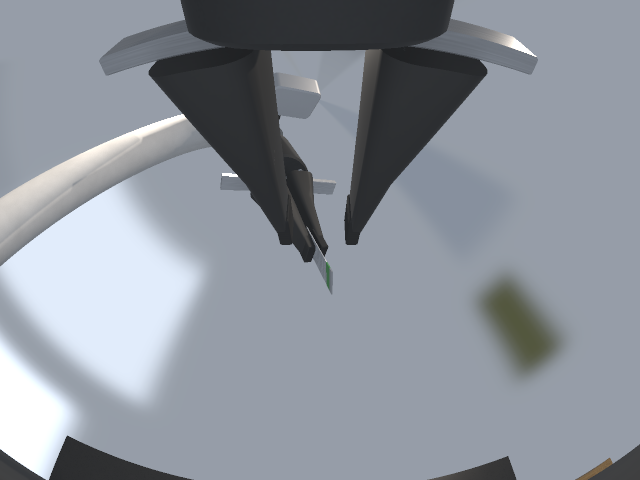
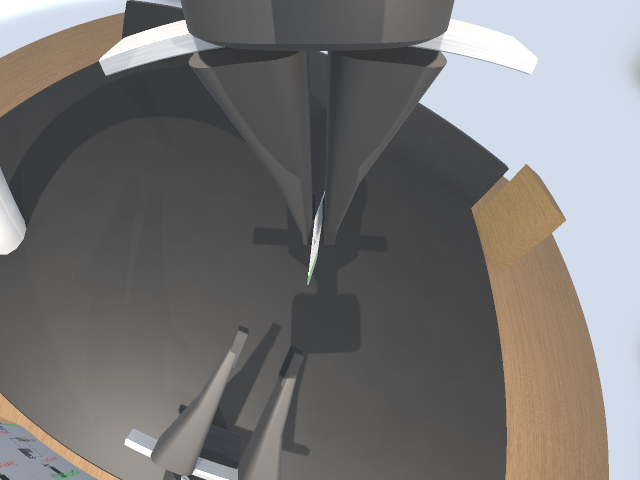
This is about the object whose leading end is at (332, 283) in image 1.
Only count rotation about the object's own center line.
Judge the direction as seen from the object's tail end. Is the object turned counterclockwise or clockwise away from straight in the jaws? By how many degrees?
Clockwise, 14 degrees
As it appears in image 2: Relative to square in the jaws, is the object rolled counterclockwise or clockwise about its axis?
Clockwise
